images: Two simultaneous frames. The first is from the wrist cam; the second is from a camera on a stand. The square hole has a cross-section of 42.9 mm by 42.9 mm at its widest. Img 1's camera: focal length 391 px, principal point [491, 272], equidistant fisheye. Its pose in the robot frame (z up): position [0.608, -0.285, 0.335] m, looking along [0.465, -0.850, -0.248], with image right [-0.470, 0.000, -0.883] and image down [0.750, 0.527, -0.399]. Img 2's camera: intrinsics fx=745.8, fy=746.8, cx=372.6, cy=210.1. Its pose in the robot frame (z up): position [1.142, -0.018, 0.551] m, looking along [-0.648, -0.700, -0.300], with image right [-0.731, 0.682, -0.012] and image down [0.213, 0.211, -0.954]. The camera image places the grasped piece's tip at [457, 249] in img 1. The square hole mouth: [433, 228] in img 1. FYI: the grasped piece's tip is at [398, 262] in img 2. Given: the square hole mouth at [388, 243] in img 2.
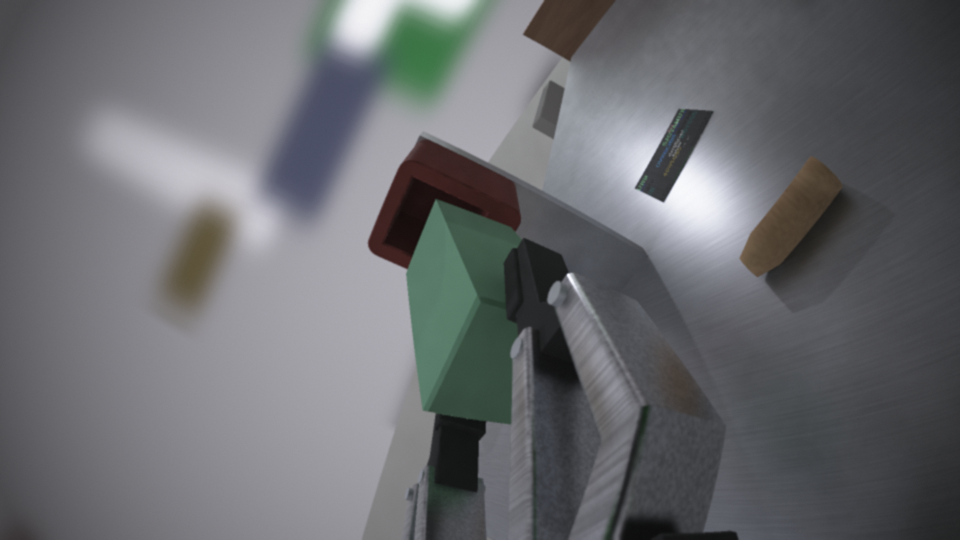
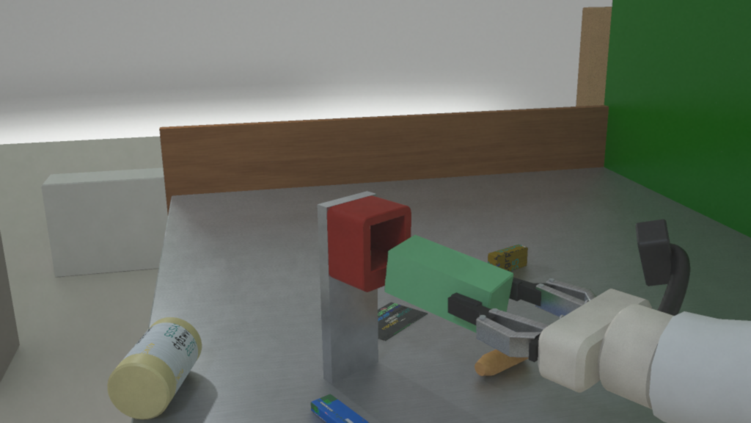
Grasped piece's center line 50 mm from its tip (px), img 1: [477, 294]
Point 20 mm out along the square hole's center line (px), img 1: [428, 245]
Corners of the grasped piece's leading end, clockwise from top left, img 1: [437, 201], [507, 227], [476, 292], [408, 271]
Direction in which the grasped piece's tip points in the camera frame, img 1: [-0.24, -0.42, 0.88]
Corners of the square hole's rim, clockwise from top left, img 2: [370, 226], [405, 215], [405, 259], [371, 271]
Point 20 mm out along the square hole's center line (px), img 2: [404, 248]
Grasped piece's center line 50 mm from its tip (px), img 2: [446, 282]
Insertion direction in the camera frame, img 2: [-0.68, -0.21, 0.70]
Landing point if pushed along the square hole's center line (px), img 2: [389, 259]
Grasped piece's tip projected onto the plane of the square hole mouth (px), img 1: [459, 238]
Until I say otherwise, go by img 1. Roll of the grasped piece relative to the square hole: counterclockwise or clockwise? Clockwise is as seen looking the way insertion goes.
Counterclockwise
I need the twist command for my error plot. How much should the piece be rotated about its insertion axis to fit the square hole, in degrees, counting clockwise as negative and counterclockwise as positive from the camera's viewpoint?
-2.3°
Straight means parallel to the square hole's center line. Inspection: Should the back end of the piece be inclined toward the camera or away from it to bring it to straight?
The back end should be inclined 9.5° away from the camera.
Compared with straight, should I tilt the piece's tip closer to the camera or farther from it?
Closer to the camera.
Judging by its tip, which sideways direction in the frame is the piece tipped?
Left
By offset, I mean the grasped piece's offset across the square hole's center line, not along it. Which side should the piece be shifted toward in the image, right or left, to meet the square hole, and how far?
Left, 15 mm
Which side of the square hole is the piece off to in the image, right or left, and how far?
Right, 15 mm
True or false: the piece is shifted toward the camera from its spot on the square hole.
False
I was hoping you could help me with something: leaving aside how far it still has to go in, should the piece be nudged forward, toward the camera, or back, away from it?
forward
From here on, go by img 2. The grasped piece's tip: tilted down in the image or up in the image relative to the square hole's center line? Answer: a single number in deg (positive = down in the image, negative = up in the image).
-2.4
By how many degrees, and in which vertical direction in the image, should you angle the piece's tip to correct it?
2.4° down
